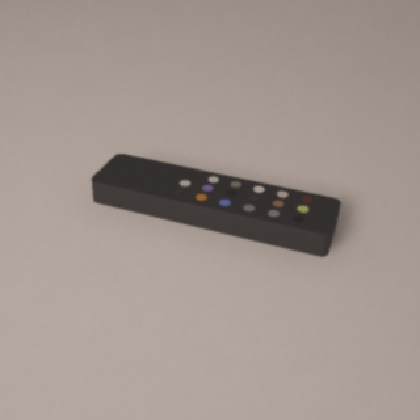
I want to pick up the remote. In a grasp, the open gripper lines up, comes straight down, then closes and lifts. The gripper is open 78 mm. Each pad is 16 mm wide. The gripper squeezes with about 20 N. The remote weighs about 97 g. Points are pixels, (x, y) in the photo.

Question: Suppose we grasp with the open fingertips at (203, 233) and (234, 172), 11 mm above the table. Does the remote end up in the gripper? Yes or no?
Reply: Yes
